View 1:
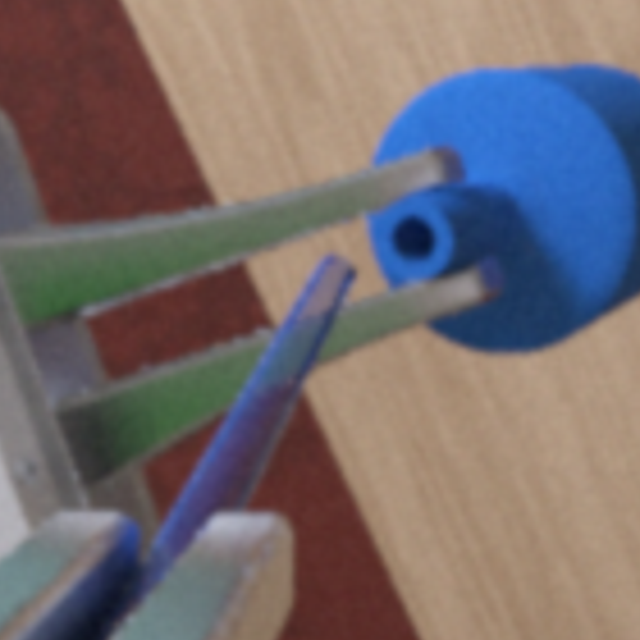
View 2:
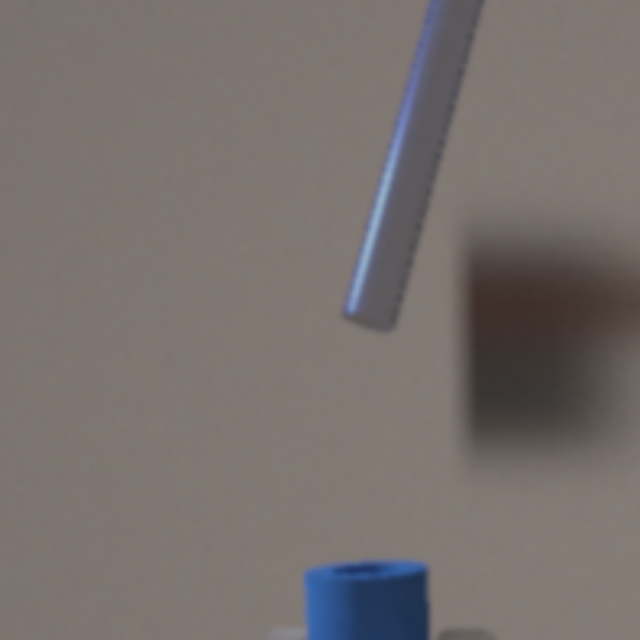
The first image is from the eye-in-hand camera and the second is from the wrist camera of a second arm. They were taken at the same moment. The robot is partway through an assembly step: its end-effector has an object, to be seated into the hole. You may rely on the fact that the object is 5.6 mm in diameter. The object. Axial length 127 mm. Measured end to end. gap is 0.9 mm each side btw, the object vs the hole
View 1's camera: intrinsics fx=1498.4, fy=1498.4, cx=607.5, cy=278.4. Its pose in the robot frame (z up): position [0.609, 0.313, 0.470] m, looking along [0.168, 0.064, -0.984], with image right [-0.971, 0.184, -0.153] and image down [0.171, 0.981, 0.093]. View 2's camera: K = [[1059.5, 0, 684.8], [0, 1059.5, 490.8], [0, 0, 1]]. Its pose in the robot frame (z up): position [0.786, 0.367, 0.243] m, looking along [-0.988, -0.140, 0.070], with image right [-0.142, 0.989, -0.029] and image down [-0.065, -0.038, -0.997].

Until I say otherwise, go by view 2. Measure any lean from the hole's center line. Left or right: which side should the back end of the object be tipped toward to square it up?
Left
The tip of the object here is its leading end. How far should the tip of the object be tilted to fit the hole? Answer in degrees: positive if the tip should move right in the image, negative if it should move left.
+16.5°
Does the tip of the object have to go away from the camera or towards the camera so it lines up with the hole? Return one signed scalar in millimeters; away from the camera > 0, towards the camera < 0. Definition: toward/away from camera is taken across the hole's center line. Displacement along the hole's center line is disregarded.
0.9
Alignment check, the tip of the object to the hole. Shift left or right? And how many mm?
Left, 1.2 mm
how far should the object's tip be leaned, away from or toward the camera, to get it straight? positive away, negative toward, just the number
+10.8°
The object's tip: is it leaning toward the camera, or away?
toward
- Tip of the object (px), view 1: (335, 273)
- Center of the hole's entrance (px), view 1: (413, 239)
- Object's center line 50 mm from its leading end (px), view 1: (268, 400)
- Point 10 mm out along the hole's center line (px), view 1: (386, 247)
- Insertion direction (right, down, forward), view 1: [0.29, -0.15, 0.95]
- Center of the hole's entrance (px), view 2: (366, 569)
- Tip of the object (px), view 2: (368, 322)
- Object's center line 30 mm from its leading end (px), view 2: (437, 71)
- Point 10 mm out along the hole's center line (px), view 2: (363, 477)
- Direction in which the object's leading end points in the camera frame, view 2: [-0.20, 0.96, -0.18]
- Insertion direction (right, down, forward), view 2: [0.02, 1.00, 0.08]
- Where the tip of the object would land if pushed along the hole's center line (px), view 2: (378, 569)
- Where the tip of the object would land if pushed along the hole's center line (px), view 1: (413, 248)
